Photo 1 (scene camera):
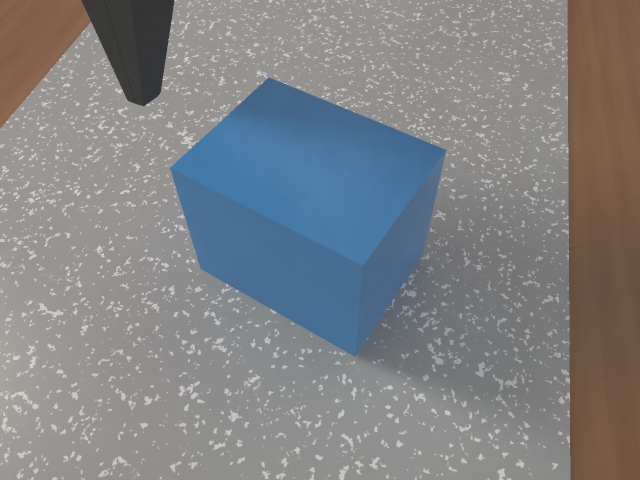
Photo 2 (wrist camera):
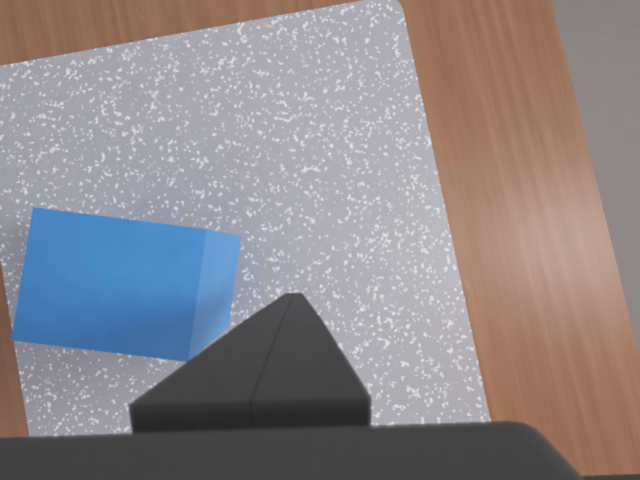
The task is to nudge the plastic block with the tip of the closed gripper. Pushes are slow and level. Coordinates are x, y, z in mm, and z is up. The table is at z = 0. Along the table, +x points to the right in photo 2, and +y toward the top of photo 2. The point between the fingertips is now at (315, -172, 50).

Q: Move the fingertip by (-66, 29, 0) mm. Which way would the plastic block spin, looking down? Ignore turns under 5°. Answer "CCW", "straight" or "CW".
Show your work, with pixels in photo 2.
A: The push goes from (294, 303) to (147, 238).
In photo 2, it goes mostly left.
The center of mass is at (149, 277). Projected to the push's height, it's at (123, 281).
The push's line passes above the center of mass.
Pushing left, above the center of mass, turns it counterclockwise.
Answer: CCW
